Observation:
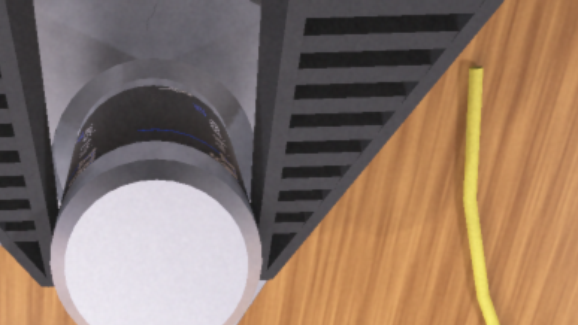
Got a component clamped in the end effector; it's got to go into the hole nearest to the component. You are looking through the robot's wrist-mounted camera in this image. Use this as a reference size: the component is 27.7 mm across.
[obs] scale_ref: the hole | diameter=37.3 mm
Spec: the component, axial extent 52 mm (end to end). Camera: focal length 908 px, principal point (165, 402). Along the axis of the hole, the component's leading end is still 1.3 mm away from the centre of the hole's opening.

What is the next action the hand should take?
It's lined up and straight, so push it straight in.
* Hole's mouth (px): (154, 166)
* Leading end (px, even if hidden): (153, 156)
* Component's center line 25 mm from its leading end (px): (154, 202)
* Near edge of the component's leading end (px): (150, 88)
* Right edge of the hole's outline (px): (257, 163)
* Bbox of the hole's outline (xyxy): [51, 59, 257, 262]
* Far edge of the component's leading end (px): (155, 220)
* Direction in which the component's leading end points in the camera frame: [-0.02, -0.51, 0.86]
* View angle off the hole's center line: 16°
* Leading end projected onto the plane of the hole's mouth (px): (153, 154)
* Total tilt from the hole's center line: 0°
